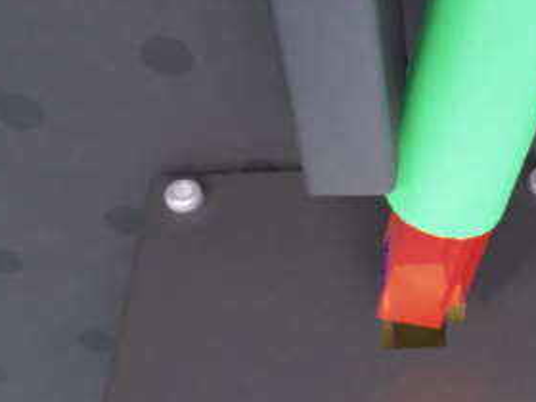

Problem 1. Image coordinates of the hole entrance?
(414, 305)

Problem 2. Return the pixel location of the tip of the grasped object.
(411, 282)

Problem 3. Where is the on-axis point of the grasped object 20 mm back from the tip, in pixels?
(455, 148)

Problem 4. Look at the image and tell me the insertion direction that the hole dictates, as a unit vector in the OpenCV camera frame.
[0.00, 0.61, 0.79]

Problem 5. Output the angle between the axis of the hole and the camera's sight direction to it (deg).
38

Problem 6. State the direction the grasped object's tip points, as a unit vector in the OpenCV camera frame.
[-0.27, 0.61, 0.74]

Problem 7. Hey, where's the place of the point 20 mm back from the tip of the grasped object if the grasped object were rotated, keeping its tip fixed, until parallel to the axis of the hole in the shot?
(396, 146)

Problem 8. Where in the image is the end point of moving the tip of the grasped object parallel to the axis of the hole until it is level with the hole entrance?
(414, 314)

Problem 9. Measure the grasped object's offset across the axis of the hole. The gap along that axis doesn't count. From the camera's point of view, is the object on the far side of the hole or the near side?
The near side

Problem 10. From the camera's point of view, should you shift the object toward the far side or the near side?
The far side

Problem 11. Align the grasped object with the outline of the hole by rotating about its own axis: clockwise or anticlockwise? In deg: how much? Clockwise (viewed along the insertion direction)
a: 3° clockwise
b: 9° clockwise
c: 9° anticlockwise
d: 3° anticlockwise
d

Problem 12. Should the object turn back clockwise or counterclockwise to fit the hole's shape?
counterclockwise

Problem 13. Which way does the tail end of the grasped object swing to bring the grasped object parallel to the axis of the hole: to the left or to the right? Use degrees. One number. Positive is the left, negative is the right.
16

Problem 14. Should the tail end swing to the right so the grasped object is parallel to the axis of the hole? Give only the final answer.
No

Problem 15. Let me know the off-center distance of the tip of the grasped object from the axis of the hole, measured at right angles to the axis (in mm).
1.3
